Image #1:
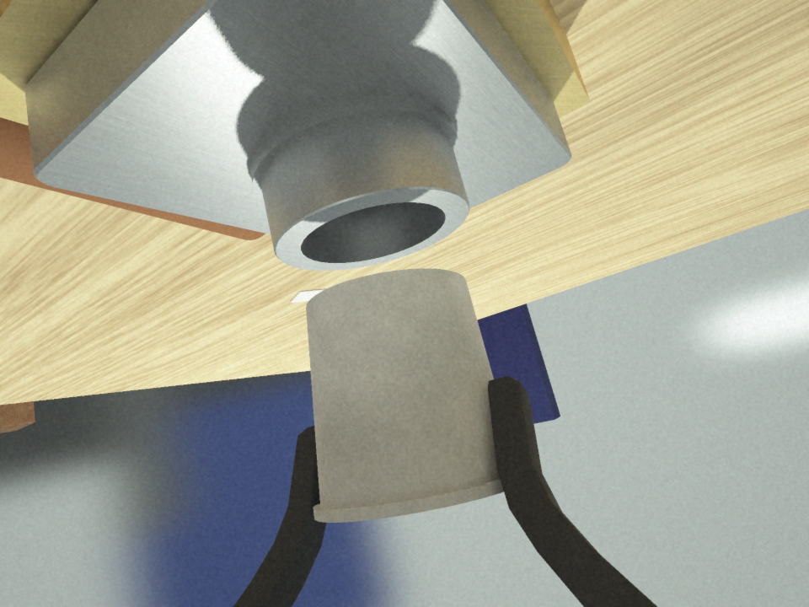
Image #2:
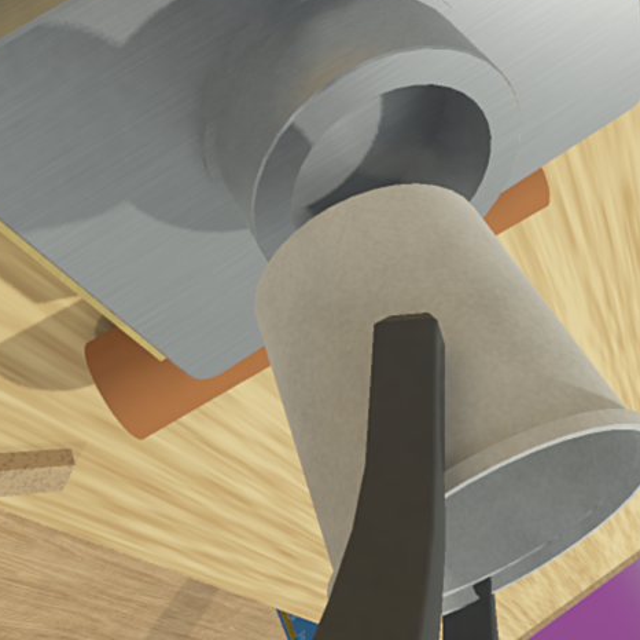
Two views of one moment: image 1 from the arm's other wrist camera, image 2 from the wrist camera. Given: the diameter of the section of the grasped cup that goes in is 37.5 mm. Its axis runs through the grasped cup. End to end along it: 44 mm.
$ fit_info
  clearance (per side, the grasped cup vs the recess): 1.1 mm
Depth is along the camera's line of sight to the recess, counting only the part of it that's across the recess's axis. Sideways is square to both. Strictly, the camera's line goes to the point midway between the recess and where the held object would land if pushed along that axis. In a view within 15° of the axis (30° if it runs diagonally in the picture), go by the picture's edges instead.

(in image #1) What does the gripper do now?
Swing the grasped cup's rear end 4 deg right and 3 deg to the far side, pivoting on its leading end. Move the grasped cup 14 mm to the far side. Then push it straight in.
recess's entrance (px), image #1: [374, 236]
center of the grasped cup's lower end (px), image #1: [387, 297]
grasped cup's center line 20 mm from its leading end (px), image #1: [401, 382]
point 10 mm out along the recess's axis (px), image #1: [382, 271]
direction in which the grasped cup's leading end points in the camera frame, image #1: [-0.17, -0.95, 0.26]
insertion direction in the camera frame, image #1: [-0.24, -0.95, 0.20]
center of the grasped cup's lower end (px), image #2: [373, 276]
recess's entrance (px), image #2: [396, 181]
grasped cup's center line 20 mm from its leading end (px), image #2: [426, 379]
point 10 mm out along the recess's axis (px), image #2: [422, 216]
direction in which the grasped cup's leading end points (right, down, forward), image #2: [-0.42, -0.69, 0.58]
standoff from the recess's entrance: 21 mm
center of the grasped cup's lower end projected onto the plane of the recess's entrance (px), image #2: [321, 195]
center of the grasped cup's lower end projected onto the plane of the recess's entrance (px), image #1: [367, 217]
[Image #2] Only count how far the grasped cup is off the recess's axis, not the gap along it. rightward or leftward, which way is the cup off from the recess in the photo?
leftward
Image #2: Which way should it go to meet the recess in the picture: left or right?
Right
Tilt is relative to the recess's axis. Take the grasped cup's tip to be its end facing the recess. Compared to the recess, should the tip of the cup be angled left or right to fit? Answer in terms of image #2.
Left.
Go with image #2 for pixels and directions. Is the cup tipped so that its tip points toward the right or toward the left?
Its tip points toward the right.
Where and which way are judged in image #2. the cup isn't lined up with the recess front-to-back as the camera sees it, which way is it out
forward, toward the camera
